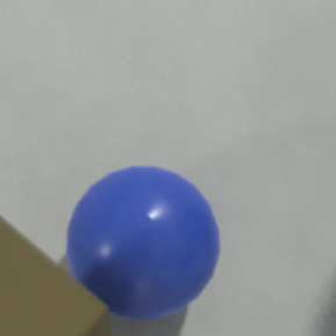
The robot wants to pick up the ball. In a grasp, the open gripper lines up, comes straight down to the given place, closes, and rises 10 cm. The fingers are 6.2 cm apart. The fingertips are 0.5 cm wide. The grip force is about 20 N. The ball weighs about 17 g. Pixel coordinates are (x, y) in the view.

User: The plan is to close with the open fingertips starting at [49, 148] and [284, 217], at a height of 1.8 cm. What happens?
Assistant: A finger catches its edge, and pushes it aside.
